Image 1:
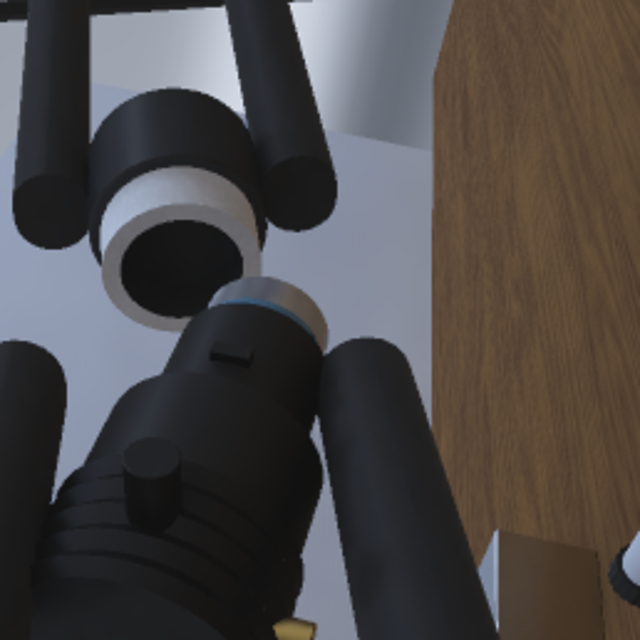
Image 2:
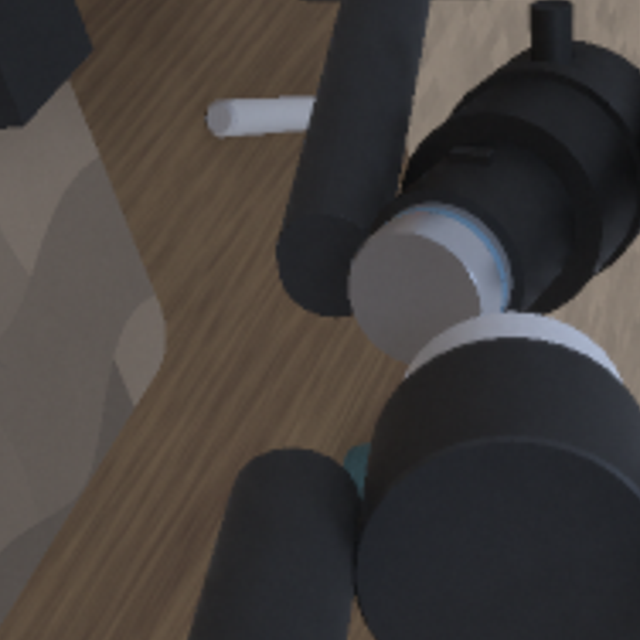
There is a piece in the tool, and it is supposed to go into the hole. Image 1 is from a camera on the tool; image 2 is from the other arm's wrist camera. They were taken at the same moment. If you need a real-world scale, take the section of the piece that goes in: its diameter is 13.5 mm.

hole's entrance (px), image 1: (182, 270)
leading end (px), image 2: (413, 301)
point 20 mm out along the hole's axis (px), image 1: (192, 384)
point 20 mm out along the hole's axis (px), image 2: (511, 321)
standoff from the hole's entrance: 15.7 mm
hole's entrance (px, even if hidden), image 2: (511, 420)
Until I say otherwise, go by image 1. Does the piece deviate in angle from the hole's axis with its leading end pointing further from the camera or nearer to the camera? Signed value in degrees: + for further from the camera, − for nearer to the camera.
+3
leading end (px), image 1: (268, 324)
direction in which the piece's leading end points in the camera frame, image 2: [-0.36, 0.49, -0.80]
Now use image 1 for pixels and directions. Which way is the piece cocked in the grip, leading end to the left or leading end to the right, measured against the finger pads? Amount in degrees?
right, 18°
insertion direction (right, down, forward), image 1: [-0.07, -0.68, 0.73]
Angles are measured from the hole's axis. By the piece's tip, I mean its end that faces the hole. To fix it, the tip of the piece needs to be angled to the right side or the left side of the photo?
It needs to be angled to the left side.
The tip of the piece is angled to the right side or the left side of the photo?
It is angled to the right side.
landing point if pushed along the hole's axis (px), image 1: (254, 239)
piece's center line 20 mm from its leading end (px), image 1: (215, 452)
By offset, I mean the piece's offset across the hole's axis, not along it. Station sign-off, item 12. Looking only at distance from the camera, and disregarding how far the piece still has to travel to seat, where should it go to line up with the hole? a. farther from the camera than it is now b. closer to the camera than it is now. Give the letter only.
a
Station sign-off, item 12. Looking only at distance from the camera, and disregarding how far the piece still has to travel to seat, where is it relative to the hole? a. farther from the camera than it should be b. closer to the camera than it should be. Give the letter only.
b
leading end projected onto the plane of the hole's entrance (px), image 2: (404, 378)
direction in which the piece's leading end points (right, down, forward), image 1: [0.29, -0.65, 0.71]
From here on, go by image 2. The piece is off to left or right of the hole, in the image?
Left
